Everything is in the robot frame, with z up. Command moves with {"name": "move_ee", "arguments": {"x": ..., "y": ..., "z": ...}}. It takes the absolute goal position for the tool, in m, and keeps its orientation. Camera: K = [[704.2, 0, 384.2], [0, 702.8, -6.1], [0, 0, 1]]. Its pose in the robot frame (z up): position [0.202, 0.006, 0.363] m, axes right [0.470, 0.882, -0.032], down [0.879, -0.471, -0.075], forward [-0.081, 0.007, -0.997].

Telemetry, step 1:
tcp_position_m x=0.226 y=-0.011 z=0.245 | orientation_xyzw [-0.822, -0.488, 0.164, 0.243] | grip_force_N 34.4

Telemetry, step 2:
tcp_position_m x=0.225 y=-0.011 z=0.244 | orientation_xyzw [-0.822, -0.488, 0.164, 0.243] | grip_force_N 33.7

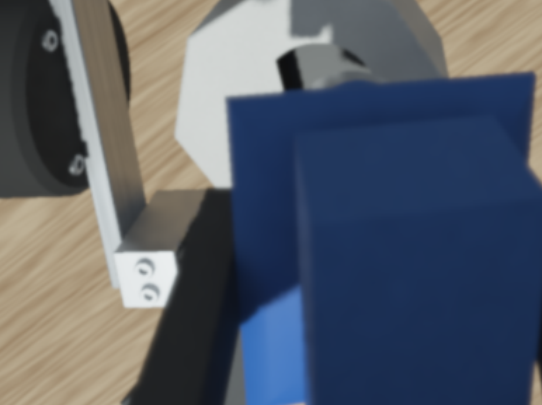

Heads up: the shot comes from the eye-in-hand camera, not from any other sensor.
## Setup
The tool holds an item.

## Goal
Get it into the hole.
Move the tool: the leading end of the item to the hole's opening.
{"name": "move_ee", "arguments": {"x": 0.218, "y": -0.016, "z": 0.228}}
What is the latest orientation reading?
[-0.822, -0.488, 0.164, 0.243]
